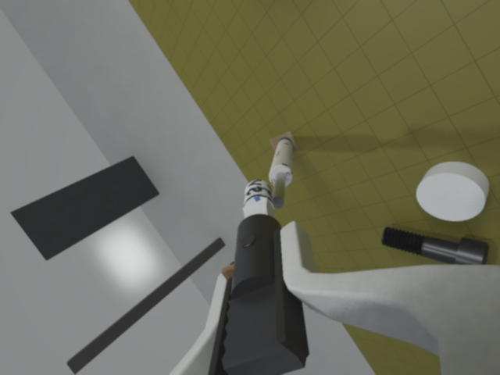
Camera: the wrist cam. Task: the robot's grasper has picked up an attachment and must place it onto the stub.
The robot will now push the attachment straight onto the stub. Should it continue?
Not yet. Swing the attachment's rear end 9 degrees to the left and 5 degrees toward the viewer, pivoting on its leading end. Move the attachment 8 mm to the right and 3 mm away from the viewer. Then push it straight on.
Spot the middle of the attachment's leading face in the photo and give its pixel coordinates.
(258, 191)
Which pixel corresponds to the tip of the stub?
(277, 202)
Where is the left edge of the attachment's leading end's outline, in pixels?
(245, 189)
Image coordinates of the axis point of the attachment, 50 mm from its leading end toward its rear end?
(261, 289)
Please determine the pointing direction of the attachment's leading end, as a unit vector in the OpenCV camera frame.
[0.01, -0.43, 0.90]
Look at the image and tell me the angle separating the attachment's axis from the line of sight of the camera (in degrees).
26 degrees
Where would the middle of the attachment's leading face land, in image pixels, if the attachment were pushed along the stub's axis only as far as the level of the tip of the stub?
(258, 190)
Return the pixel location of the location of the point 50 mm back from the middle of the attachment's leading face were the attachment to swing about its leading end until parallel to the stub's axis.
(231, 266)
